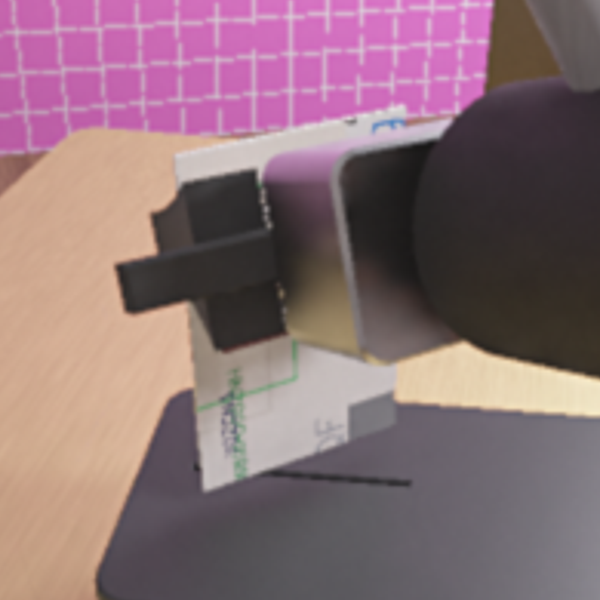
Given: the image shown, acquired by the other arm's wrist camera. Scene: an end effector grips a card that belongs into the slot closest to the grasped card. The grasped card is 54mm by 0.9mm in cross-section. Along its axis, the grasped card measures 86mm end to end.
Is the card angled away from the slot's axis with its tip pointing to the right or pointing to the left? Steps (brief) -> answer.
Tip at (302,456)
50 mm back along its center line: (298,281)
If it were straight, that would be at (304,277)
The difference has a component of 6.6 px to the left
At about 4.42 px/mm, that's 6.6 / 4.42 = 1.5 mm
Its top leans asin(1.5 / 50) = 2° that way, so its tip points to the right
=> Right
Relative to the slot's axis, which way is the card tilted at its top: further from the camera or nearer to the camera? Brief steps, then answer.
Tip at (302,456)
50 mm back along its center line: (298,281)
If it were straight, that would be at (304,277)
The difference has a component of 3.8 px nearer to the camera
At about 2.01 px/mm, that's 3.8 / 2.01 = 1.9 mm
Its top leans asin(1.9 / 50) = 2° that way, so its tip points further from the camera
=> Nearer
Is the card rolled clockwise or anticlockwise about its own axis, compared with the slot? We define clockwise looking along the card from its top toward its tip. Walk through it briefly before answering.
Across its tip, its midline runs from (208,488) to (389,426)
Matched to the slot, that would run from (201,450) to (404,462)
So it's rolled about 35° anticlockwise
=> Anticlockwise
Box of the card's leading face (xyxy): [208, 425, 390, 489]
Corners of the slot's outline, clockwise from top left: (196,464), (407,481), (407,485), (195,468)
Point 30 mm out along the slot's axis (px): (302,374)
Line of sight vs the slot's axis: 53 deg
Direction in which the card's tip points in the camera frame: [0.01, 0.83, 0.56]
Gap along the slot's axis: 5.6 mm
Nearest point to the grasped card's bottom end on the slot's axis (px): (301,457)
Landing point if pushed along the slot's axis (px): (302,474)
